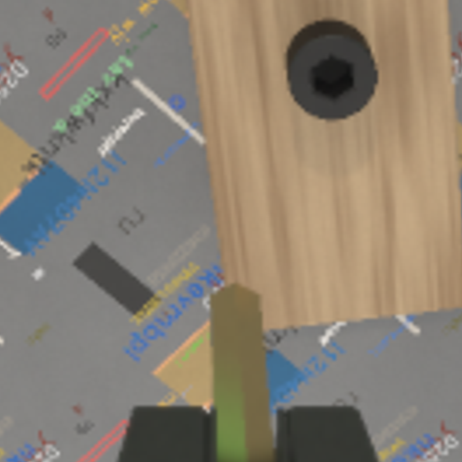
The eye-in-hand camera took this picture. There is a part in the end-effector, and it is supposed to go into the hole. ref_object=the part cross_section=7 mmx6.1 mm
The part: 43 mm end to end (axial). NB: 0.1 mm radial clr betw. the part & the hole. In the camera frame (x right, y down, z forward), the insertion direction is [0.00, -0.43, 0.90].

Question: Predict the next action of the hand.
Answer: Swing the part's tail end 2° to the near side, pivoting on its leading end. Twist it 8° counterclockwise, as seen from its tail end. Move the part 17.9 mm right and 5.3 mm to the near side. Then slide it straight in.
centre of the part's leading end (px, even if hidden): x=234, y=305
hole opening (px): x=333, y=78
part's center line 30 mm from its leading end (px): x=243, y=443
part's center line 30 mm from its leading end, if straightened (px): x=239, y=435
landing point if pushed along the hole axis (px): x=228, y=124
